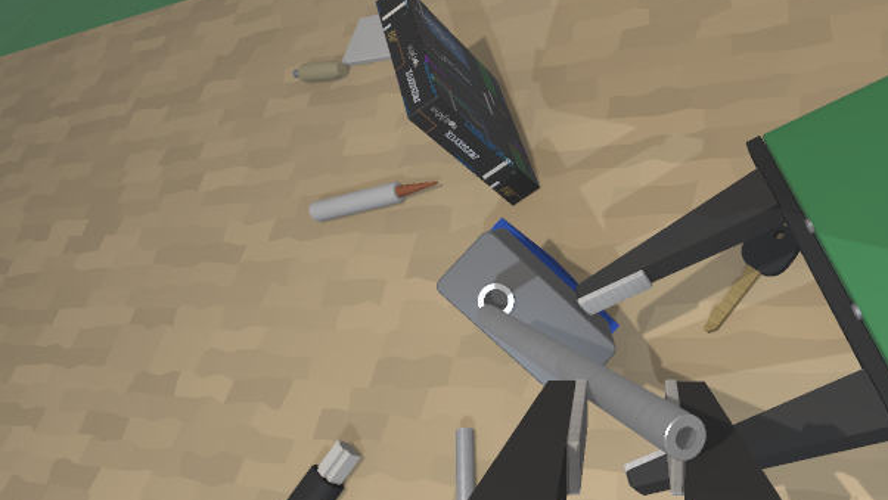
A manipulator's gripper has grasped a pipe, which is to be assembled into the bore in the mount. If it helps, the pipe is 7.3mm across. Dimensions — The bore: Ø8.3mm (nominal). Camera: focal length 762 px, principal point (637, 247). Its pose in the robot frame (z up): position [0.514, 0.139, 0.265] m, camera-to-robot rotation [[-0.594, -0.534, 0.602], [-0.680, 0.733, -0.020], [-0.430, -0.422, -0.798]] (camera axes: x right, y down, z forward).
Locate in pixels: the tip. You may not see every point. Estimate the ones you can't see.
(487, 316)
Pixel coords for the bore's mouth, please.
(495, 301)
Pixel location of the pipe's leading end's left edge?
(476, 317)
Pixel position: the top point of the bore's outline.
(495, 289)
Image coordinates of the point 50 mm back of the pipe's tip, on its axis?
(534, 344)
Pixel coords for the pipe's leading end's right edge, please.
(499, 315)
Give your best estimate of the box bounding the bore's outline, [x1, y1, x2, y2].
[483, 289, 508, 313]
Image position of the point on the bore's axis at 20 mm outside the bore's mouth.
(489, 308)
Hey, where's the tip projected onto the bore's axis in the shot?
(488, 309)
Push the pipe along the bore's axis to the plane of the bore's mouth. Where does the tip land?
(495, 307)
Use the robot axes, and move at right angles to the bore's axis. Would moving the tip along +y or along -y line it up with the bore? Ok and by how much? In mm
-y, 1.6 mm
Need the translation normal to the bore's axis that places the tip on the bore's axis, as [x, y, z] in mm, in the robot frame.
[0.9, -1.6, 0.9]
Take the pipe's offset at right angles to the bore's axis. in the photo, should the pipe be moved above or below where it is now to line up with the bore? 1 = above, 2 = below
1
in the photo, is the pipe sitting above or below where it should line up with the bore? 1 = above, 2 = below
2
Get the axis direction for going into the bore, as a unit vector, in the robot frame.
[0.67, 0.00, -0.74]
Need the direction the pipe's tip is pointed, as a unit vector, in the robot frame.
[0.82, 0.22, -0.52]
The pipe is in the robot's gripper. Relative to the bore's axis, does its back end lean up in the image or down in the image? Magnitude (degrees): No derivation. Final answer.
Down, 1 degree
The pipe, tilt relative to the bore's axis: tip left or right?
Left
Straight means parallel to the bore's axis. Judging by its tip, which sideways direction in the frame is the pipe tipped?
Left
